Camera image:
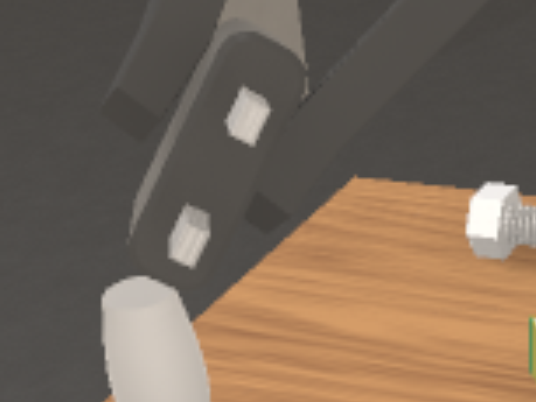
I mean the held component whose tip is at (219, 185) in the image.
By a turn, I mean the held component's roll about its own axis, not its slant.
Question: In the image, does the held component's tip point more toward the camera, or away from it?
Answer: toward
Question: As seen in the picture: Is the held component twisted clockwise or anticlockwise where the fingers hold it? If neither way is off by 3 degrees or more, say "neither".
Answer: anticlockwise
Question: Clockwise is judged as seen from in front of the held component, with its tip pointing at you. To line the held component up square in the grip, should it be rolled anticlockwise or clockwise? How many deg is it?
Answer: 10 degrees clockwise
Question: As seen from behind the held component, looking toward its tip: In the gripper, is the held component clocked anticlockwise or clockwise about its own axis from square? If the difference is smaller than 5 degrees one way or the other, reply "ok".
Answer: clockwise
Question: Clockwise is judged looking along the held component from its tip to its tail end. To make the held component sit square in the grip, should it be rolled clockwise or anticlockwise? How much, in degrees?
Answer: 10 degrees clockwise
